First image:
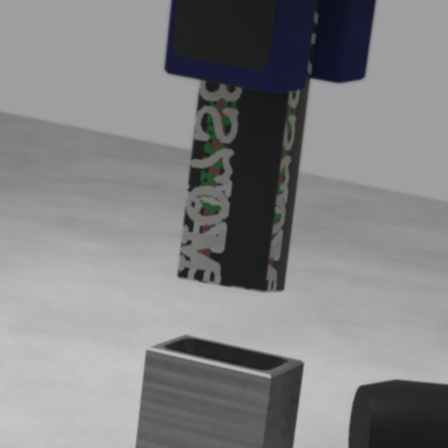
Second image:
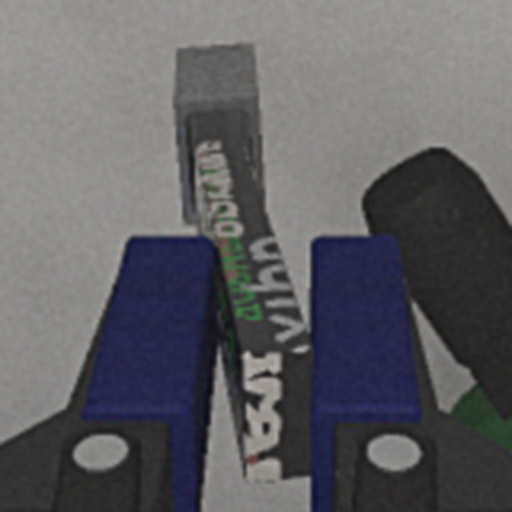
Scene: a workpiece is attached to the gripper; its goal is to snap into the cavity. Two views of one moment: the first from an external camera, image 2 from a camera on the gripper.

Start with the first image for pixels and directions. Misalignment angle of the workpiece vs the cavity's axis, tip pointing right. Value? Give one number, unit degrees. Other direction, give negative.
0
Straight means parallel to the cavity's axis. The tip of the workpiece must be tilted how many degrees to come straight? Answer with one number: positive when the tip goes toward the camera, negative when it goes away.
-6°
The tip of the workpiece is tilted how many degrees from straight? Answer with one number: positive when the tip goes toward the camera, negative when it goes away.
+6°
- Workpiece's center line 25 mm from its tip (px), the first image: [250, 116]
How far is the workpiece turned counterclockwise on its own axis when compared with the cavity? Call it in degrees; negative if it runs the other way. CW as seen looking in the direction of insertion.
-3
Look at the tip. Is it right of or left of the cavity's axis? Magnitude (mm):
Left, 0.6 mm
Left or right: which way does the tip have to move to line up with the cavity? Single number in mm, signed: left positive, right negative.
-0.6
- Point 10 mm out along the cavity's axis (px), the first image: [233, 288]
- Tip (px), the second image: [220, 190]
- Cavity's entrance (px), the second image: [220, 163]
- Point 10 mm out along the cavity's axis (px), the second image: [221, 192]
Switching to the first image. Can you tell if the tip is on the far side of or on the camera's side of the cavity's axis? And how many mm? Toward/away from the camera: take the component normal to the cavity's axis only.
Far side, 0.1 mm
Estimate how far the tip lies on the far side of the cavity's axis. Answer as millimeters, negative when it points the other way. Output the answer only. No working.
0.1
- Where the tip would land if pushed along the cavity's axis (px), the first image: [222, 353]
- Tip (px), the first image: [230, 284]
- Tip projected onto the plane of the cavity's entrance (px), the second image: [219, 159]
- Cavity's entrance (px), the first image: [226, 353]
